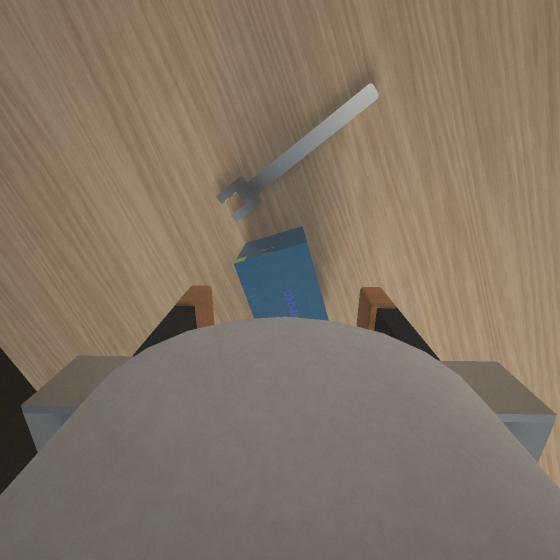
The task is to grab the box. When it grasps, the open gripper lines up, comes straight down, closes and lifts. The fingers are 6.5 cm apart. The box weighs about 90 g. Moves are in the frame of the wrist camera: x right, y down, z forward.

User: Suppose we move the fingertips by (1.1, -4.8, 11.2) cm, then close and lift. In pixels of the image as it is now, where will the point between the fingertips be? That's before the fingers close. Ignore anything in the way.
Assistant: (295, 239)

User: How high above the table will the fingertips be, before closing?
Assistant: 3.9 cm

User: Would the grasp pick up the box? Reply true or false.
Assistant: false

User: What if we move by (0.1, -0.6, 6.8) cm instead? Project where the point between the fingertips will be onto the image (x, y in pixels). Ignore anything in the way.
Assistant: (284, 291)

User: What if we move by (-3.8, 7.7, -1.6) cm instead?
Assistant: (189, 510)

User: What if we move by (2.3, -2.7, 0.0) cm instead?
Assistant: (337, 251)

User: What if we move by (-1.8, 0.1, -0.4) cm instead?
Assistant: (245, 315)
